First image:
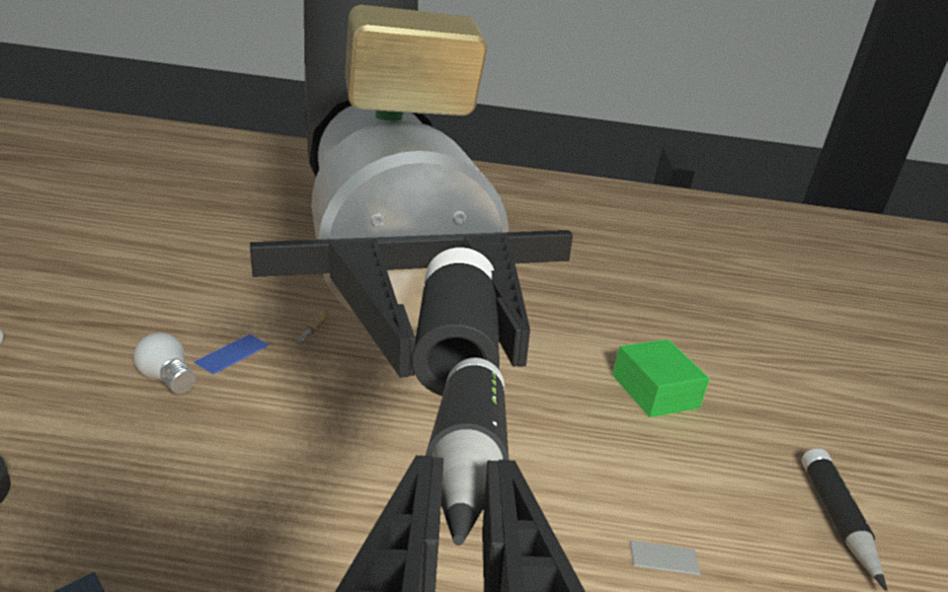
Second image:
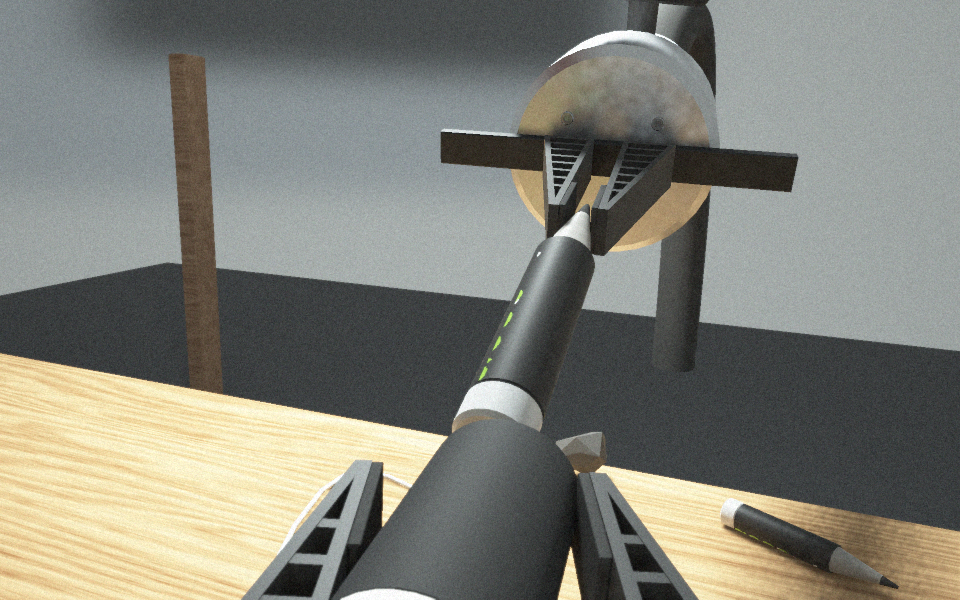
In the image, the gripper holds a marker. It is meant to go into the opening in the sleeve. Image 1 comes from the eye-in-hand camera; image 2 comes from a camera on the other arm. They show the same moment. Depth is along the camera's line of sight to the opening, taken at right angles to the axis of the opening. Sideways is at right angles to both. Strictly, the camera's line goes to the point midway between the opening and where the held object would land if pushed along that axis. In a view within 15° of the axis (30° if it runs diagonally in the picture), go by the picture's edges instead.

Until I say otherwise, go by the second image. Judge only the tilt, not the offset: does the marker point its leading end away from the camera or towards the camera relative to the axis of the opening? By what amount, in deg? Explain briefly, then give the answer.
Leading end at (490, 443)
50 mm back along its center line: (549, 297)
If it were straight, that would be at (537, 358)
The difference has a component of 64.2 px towards the camera
At about 3.67 px/mm, that's 64.2 / 3.67 = 17.5 mm
Its tail end leans asin(17.5 / 50) = 20° that way, so its leading end points away from the camera
Final answer: 20 deg away
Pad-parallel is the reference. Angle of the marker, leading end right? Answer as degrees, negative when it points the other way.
-3
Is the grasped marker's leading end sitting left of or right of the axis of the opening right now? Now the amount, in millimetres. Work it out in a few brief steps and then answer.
Leading end at (490, 443), opening at (503, 489)
Gap along the axis ≈ 13.4 mm
Pushed straight in, it lands at (471, 476)
Its miss has a component of 34.6 px left
Scale that way ≈ 5.7 px/mm
Offset = 34.6 / 5.7 = 6.1 mm
Final answer: 6.1 mm left
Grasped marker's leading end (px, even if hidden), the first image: (475, 385)
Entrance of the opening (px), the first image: (455, 363)
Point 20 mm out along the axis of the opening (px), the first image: (453, 401)
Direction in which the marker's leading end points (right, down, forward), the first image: [0.03, -0.10, 0.99]
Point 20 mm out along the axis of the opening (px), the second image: (526, 439)
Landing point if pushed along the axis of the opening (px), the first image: (475, 361)
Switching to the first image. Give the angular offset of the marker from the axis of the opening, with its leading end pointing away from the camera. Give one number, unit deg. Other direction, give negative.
+21
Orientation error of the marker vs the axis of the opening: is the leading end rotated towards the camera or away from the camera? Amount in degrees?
21 deg away
